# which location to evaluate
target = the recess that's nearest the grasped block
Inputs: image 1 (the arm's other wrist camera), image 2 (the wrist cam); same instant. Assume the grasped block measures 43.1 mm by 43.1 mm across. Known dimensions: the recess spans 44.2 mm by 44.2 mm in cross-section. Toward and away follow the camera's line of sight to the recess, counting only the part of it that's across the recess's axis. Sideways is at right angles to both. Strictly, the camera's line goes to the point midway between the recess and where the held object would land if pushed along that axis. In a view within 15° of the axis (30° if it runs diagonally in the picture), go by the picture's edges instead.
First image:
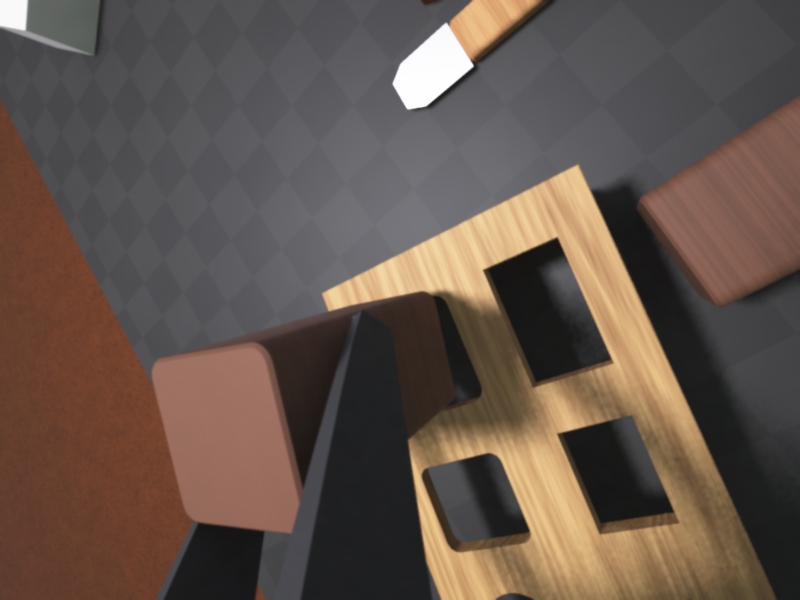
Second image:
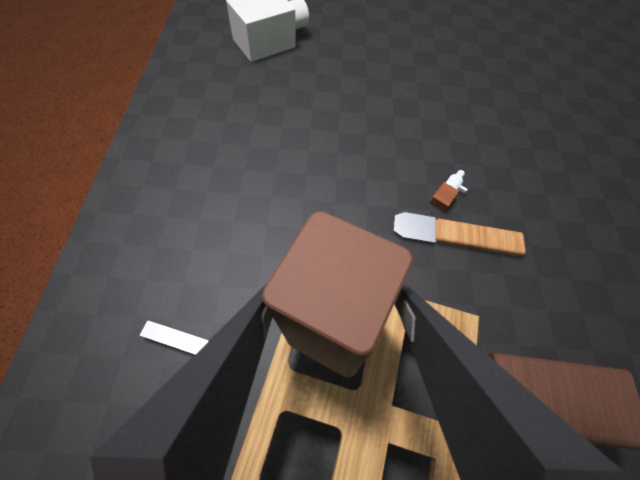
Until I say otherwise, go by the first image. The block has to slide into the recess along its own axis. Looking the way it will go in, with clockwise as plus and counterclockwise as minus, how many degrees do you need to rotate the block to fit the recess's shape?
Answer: -12°

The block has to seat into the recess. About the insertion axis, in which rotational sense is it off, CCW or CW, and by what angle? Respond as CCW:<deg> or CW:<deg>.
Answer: CW:12

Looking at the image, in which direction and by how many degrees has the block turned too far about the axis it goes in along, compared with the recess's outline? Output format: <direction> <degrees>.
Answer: clockwise 12

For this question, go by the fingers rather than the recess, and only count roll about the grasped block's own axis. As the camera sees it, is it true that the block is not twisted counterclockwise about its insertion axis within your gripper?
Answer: Yes

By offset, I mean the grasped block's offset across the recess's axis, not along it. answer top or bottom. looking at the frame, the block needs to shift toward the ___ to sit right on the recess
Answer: bottom

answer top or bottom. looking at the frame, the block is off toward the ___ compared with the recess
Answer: top

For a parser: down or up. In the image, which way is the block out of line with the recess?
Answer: up

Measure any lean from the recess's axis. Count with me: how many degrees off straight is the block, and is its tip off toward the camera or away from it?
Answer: 4 degrees, toward the camera.

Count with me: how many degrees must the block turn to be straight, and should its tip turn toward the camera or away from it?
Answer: 4 degrees, away from the camera.

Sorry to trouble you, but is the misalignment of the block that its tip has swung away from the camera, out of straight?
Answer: No

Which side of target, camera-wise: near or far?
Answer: Far.

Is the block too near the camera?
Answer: No
